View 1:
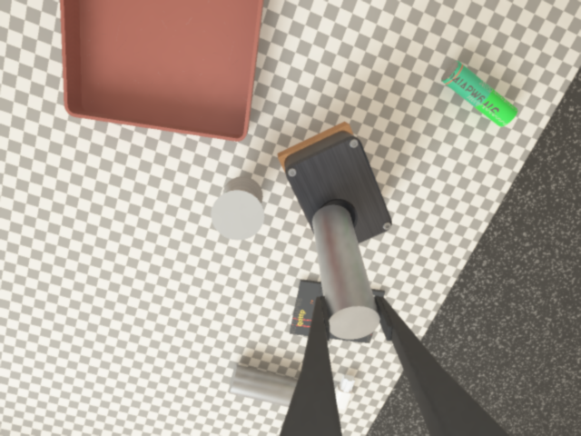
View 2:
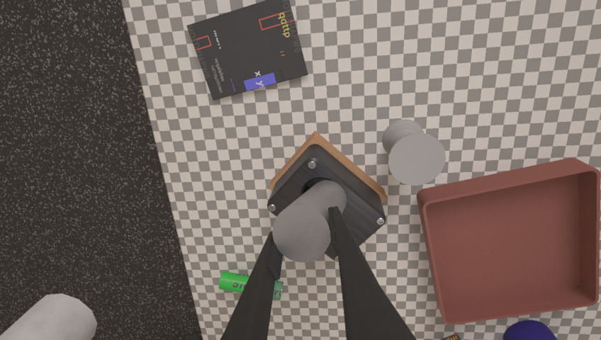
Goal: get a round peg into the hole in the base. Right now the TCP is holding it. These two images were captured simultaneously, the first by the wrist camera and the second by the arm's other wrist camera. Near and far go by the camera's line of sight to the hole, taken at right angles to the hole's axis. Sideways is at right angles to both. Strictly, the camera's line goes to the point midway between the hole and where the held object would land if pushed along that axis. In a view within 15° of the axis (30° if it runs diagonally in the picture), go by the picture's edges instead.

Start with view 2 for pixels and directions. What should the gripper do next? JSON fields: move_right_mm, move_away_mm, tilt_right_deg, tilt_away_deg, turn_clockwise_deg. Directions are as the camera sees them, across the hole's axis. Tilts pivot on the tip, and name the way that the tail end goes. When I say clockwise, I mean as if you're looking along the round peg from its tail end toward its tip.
{"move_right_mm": -5.1, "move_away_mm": 1.4, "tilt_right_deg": 8, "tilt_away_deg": 15, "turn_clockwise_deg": 0}
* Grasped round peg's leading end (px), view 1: (331,220)
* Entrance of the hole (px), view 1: (337,218)
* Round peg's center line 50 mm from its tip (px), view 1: (342,269)
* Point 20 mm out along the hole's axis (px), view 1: (341,228)
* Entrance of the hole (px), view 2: (320,196)
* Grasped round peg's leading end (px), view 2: (327,199)
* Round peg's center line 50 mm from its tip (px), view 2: (315,214)
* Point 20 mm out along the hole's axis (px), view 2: (319,209)
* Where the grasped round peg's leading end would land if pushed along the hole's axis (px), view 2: (327,195)
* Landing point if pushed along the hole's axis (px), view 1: (330,217)
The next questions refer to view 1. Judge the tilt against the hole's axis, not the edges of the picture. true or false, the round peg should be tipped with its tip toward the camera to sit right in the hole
false
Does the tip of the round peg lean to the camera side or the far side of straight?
It leans to the camera side, by 15.6°.
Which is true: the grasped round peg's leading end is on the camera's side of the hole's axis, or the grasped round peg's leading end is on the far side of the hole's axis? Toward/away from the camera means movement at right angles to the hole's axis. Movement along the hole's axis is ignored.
Camera's side
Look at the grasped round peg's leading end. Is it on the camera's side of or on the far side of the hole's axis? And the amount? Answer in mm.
Camera's side, 3 mm
